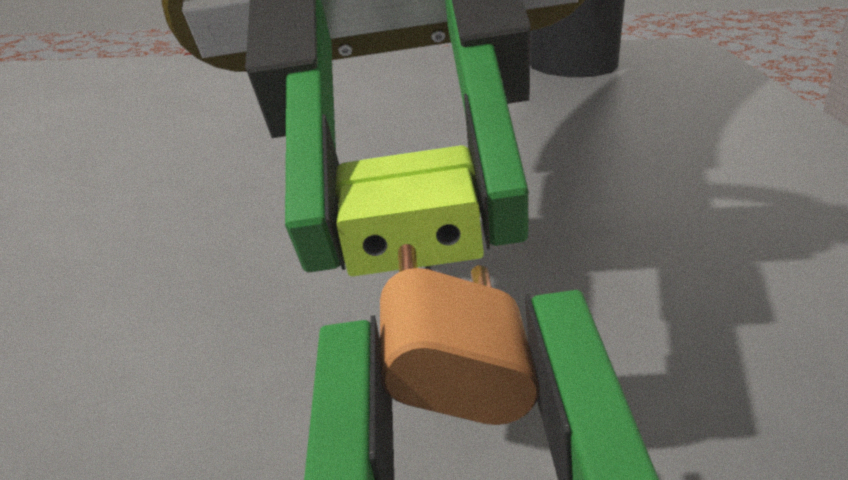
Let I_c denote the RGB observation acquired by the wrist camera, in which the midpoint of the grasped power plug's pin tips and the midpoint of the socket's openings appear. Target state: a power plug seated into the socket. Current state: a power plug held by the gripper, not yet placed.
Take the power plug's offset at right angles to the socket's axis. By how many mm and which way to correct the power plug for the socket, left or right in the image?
7.4 mm left
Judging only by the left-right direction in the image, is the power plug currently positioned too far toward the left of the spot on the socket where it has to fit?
No
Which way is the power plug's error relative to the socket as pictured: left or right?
Right
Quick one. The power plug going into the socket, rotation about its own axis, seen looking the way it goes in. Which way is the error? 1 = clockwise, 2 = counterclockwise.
1
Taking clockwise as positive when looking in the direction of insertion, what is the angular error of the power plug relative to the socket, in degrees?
28°
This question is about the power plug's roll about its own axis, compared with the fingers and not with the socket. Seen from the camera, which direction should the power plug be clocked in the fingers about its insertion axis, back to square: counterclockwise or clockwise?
counterclockwise
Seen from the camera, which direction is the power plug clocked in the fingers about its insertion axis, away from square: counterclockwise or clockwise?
clockwise
